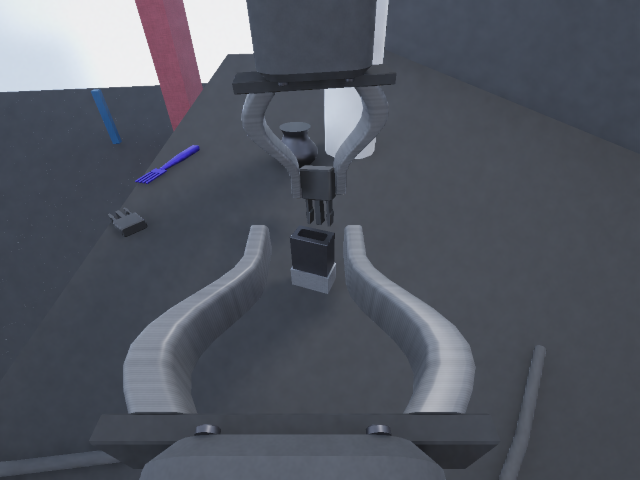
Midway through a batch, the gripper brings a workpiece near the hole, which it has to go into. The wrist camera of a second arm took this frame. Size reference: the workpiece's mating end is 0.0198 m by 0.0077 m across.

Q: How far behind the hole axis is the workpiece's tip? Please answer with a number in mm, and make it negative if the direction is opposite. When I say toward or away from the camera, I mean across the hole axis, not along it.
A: 9.1
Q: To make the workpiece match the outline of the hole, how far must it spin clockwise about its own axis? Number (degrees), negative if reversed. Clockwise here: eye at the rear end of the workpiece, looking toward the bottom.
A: -0.3
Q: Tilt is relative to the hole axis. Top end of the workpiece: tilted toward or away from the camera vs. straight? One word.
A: away
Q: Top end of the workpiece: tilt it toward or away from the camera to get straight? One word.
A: toward
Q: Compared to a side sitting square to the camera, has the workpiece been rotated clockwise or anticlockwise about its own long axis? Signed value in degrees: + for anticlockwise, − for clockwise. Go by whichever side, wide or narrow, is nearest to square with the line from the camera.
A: -23.4
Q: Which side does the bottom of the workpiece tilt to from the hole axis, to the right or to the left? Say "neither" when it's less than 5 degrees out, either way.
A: neither
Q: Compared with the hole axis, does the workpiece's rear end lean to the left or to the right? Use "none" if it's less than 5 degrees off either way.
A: none
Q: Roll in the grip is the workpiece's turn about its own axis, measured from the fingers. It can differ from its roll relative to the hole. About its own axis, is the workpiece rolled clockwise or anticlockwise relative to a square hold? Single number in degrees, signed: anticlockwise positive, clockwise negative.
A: -27.6
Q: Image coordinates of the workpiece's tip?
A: (320, 223)
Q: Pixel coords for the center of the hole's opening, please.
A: (312, 234)
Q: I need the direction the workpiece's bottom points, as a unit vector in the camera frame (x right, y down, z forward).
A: [0.07, 0.88, 0.47]
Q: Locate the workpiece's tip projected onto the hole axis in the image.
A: (312, 230)
